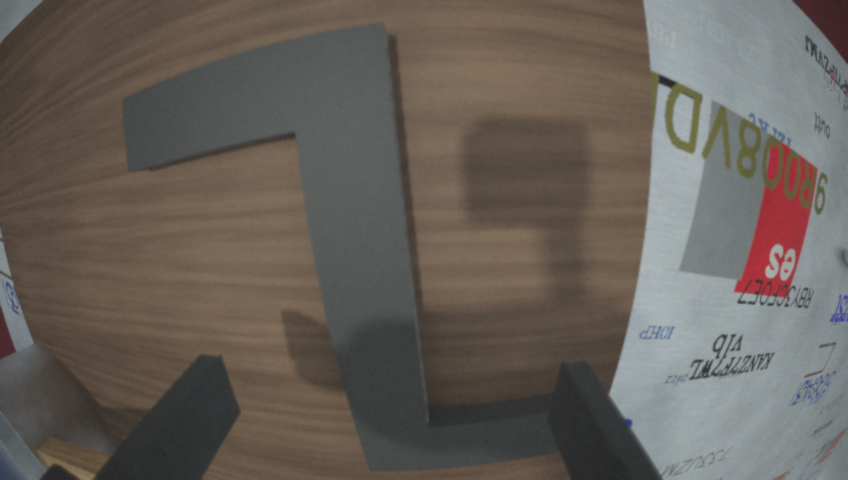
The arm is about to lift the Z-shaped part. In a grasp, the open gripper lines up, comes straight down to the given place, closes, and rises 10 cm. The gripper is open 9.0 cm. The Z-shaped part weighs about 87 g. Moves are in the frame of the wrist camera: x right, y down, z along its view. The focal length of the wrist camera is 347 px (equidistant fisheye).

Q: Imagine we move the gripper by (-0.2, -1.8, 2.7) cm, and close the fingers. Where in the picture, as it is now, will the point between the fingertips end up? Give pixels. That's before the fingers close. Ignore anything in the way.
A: (386, 312)

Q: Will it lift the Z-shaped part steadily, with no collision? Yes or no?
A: Yes
